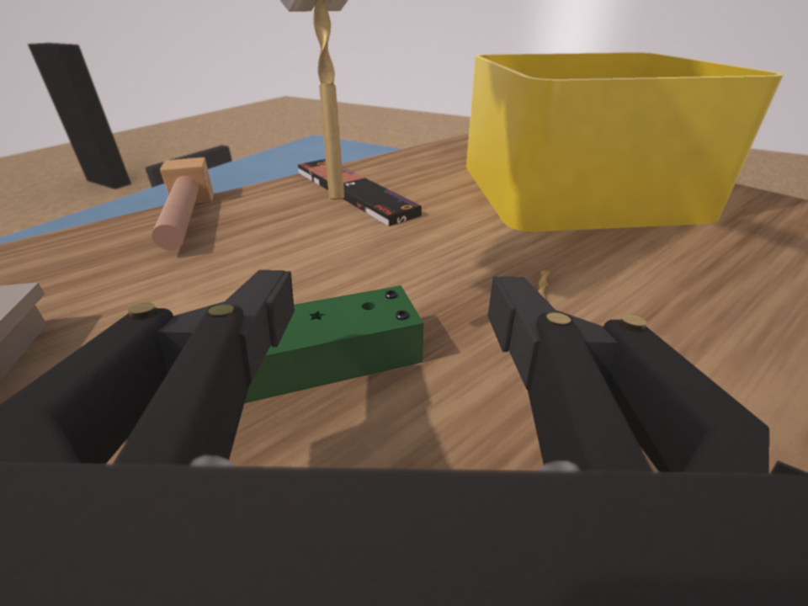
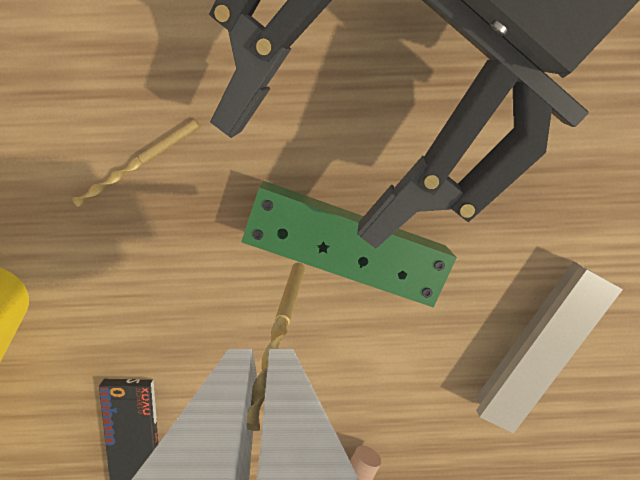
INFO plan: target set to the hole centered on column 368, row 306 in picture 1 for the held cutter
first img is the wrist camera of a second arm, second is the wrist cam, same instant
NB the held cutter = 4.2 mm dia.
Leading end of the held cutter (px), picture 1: (336, 198)
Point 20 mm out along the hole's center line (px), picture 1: (364, 253)
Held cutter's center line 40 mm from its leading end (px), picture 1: (322, 31)
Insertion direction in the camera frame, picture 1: [0.00, 0.82, 0.57]
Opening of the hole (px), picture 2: (282, 233)
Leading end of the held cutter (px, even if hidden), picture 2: (298, 267)
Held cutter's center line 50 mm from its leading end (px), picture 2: (264, 379)
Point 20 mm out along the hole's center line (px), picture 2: (278, 248)
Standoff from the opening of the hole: 39.6 mm
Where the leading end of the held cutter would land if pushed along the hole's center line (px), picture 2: (301, 234)
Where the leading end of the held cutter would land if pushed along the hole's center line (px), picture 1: (348, 314)

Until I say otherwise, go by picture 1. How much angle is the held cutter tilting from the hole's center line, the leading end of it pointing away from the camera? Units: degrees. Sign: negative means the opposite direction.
-14

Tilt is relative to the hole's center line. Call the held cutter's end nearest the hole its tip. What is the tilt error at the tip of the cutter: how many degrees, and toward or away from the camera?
14° toward the camera

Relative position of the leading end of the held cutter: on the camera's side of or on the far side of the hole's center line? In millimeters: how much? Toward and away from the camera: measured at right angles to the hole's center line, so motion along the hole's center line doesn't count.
Camera's side, 3.6 mm

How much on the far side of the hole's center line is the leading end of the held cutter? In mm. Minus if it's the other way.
-3.6

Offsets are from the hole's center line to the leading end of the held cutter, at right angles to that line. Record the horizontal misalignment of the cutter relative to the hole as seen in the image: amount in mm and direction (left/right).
6.9 mm left

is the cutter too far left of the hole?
yes
